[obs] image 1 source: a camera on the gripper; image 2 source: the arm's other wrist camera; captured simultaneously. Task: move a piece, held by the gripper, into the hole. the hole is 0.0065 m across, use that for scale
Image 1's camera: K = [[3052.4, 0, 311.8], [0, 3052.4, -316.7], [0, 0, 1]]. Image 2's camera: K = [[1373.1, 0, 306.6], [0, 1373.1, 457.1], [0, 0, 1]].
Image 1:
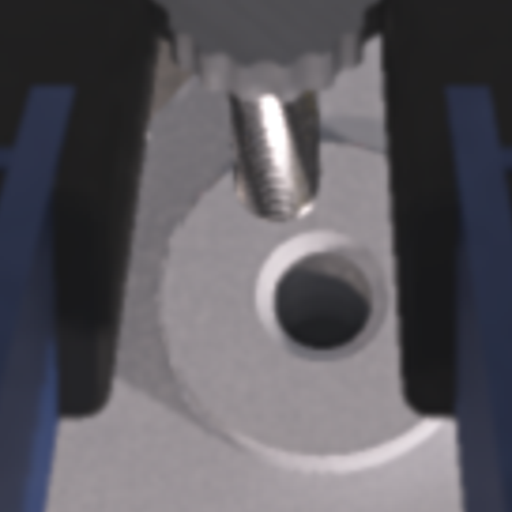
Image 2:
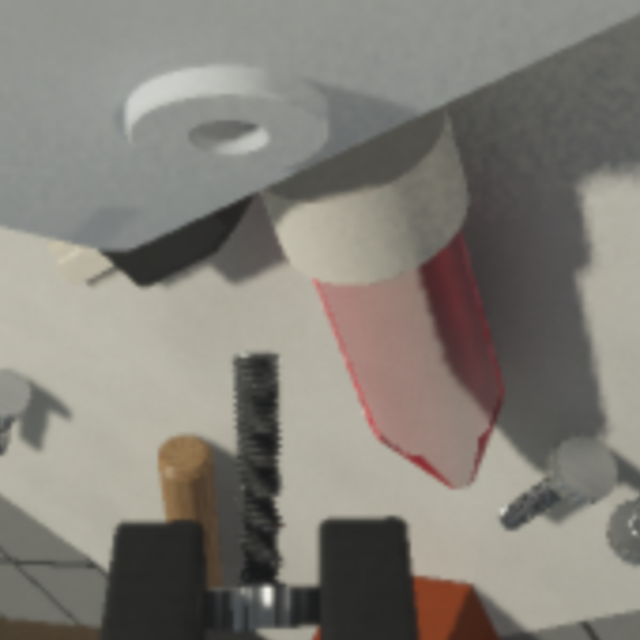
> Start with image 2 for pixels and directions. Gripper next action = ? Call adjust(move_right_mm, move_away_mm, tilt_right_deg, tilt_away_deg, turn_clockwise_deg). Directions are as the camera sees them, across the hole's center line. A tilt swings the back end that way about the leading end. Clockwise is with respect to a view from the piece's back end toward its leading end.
adjust(-2.6, 0.4, -1, -6, 0)
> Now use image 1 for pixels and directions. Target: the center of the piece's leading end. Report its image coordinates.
x=277, y=184
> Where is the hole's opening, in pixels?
x=322, y=296
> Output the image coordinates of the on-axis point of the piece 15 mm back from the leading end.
x=272, y=68
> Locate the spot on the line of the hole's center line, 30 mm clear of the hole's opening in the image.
x=324, y=143
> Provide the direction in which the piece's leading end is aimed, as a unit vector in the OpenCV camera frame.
[0.01, 0.55, 0.84]
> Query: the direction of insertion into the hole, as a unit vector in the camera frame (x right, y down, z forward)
[0.00, 0.46, 0.89]
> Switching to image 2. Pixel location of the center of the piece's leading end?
x=256, y=355
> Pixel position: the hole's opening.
x=228, y=137
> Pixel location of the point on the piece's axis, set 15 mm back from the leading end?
x=259, y=503
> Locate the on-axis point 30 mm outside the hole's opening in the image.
x=230, y=418
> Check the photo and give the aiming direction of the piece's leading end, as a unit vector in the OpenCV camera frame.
[-0.03, -1.00, 0.08]
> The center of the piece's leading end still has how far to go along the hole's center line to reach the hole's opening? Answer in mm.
23.6 mm
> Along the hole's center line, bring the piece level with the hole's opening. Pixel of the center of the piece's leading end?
x=253, y=136
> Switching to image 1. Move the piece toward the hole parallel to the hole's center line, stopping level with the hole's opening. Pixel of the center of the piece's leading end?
x=281, y=300
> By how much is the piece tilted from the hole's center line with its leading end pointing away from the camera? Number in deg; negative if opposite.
-6
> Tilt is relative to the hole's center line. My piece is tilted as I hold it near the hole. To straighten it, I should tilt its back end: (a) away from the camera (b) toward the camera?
b
